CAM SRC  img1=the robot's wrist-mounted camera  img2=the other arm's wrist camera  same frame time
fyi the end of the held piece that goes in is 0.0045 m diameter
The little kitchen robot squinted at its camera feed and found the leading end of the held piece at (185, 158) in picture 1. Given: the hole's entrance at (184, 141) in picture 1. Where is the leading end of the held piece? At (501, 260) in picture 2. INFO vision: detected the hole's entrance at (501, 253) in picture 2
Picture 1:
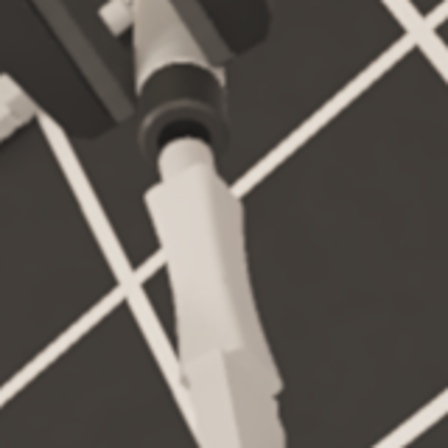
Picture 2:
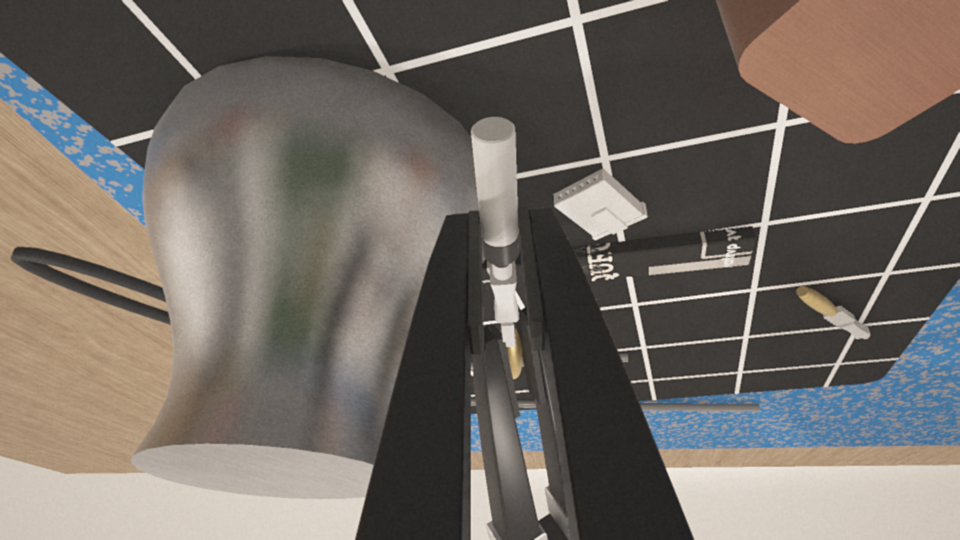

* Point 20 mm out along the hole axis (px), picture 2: (504, 307)
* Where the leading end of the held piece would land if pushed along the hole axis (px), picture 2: (501, 253)
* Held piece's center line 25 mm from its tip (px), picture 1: (231, 386)
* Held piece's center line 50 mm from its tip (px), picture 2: (510, 348)

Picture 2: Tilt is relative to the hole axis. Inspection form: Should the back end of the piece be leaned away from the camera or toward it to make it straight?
The back end should be leaned 9° toward the camera.

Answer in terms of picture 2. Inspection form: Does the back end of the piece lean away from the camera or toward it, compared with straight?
The back end leans 9° away from the camera.
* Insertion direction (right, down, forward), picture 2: [-0.07, -0.66, -0.75]
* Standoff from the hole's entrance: 2.2 mm
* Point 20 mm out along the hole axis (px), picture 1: (195, 295)
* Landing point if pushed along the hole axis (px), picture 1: (184, 142)

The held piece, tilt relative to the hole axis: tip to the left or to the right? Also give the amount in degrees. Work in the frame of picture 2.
Left, 1 degree

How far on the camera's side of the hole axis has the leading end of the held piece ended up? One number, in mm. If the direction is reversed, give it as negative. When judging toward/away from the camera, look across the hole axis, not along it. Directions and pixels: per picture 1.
-0.1

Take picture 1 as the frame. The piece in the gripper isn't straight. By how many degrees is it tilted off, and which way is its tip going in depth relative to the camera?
8°, tip toward the camera

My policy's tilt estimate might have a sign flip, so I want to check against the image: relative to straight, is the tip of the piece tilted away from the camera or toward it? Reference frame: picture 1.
The tip is tilted toward the camera.
